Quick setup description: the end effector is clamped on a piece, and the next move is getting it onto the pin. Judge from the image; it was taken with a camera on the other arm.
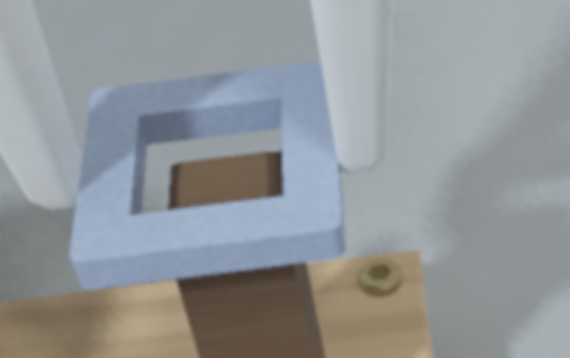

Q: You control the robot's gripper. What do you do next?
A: It's lined up and straight, so guide it straight on.
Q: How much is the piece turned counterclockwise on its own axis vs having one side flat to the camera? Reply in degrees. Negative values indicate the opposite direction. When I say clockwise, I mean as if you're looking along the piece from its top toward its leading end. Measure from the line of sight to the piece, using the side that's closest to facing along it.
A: -11
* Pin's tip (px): (223, 185)
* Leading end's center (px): (216, 184)
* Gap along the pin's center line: 0 mm
